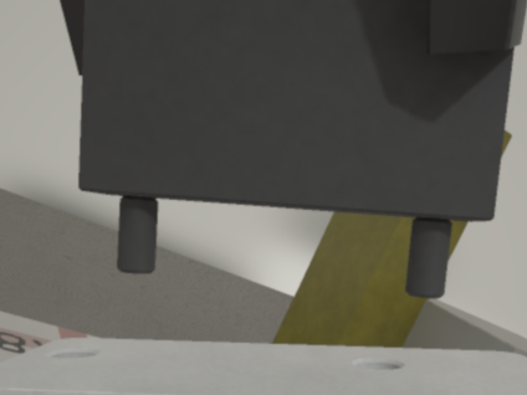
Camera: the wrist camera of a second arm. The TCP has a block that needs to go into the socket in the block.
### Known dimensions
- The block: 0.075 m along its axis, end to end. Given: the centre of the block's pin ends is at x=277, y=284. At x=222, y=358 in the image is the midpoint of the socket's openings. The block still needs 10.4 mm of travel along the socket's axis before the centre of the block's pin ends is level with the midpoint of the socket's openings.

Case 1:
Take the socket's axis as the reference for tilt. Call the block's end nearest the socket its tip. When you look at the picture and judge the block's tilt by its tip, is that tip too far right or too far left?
The tip is too far left.

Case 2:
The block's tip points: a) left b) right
a

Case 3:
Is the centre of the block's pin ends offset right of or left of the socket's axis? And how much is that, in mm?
8 mm right

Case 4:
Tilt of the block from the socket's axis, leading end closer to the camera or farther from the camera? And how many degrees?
0°

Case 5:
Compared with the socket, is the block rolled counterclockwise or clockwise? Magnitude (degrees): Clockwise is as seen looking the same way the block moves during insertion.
0°

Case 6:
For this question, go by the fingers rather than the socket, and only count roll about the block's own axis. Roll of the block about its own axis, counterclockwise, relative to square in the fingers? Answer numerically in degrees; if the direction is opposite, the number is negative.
+23

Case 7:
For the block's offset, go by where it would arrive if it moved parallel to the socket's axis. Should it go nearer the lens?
Yes

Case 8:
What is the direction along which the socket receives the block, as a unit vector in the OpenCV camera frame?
[-0.02, 0.99, 0.11]

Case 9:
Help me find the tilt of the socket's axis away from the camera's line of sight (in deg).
78

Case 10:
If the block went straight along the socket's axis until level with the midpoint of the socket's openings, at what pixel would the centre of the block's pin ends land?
x=276, y=350

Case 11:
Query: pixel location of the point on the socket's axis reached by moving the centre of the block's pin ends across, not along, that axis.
x=223, y=287
